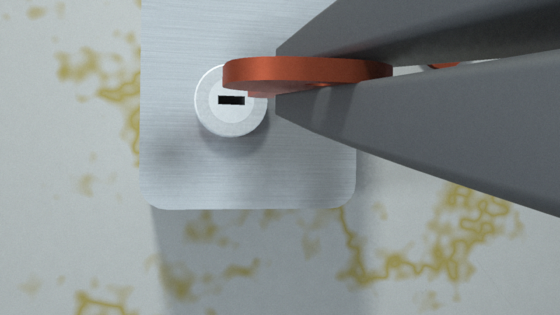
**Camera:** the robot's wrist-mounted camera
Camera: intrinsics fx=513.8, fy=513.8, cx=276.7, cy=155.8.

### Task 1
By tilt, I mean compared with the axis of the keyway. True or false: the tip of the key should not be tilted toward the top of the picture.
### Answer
True
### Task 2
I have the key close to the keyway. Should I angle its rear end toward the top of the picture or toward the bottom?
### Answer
Top
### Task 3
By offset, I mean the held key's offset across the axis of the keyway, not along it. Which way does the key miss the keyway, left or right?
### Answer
right
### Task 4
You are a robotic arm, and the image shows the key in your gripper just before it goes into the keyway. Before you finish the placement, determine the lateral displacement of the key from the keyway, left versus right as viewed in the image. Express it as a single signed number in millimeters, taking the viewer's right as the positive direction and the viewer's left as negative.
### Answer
+4.1 mm
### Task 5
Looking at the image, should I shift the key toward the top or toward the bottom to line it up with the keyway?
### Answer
Shift it toward the top of the image.
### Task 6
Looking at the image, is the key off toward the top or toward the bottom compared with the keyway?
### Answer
It's off toward the bottom of the image.
